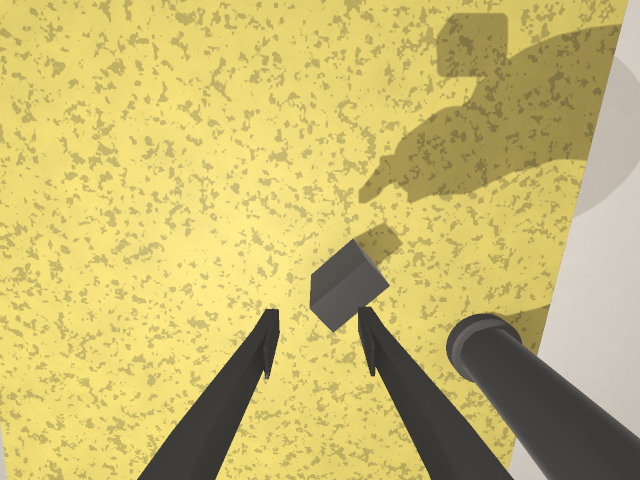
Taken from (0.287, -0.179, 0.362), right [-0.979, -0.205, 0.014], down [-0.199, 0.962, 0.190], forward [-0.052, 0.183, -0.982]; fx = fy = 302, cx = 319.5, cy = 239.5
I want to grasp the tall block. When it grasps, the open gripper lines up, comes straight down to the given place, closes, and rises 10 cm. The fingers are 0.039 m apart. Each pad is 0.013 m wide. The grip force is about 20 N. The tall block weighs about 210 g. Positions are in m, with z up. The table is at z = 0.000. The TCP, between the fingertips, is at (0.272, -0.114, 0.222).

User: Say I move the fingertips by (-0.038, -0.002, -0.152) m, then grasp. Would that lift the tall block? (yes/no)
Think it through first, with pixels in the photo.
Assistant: Open fingertips: (335, 257) and (374, 256)
Their height above the table: 0.070 m
Way in: clear.
The fingers overlap it by 0.032 m from their tips.
They meet a corner or a slope.
That's too steep for friction to hold.
Answer: no
